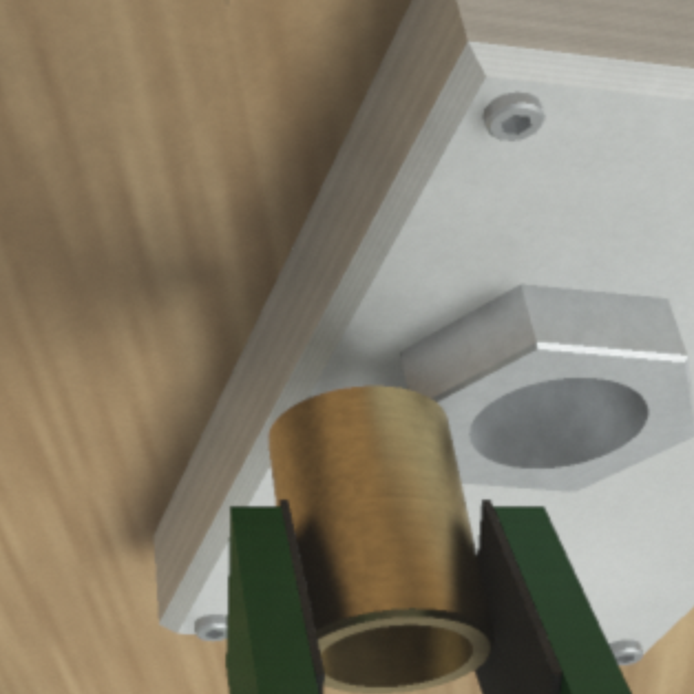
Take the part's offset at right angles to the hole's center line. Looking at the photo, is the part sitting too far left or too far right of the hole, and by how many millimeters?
Too far left, 18.2 mm
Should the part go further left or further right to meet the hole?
right
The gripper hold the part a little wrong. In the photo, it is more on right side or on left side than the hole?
Left side
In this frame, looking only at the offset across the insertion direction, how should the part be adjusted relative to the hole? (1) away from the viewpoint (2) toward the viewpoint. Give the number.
1
